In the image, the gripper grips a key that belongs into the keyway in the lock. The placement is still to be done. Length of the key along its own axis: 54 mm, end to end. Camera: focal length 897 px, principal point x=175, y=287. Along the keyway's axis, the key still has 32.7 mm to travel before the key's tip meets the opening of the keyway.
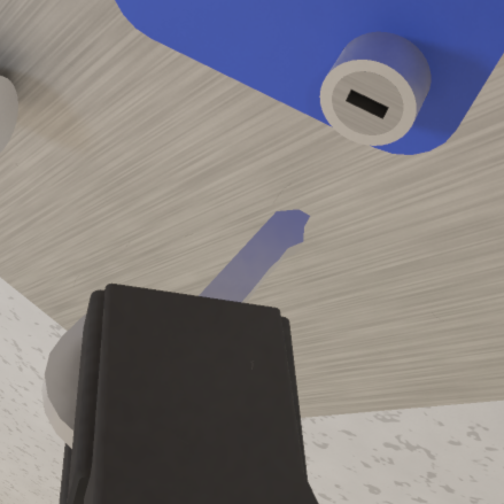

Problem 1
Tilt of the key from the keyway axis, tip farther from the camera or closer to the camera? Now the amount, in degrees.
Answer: farther, 4°

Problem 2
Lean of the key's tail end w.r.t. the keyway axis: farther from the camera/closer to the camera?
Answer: closer

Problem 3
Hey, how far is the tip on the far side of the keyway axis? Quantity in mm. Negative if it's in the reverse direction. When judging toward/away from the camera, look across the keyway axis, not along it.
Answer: -0.2

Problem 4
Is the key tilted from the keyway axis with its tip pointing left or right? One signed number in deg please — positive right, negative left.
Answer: 8

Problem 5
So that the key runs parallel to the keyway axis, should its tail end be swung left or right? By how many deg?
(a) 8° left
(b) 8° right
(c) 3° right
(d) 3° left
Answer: b

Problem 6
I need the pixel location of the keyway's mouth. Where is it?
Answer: x=367, y=104

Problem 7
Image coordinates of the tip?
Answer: x=302, y=217

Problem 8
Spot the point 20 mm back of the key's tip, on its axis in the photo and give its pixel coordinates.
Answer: x=238, y=290

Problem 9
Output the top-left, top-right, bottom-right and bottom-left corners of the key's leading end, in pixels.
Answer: x=298, y=209, x=310, y=215, x=305, y=226, x=294, y=219

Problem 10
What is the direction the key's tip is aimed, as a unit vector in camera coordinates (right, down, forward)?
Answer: [0.52, -0.54, 0.66]

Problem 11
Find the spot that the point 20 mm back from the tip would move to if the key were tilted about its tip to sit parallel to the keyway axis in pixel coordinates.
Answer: x=252, y=307

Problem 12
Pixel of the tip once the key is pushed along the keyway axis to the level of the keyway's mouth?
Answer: x=367, y=102
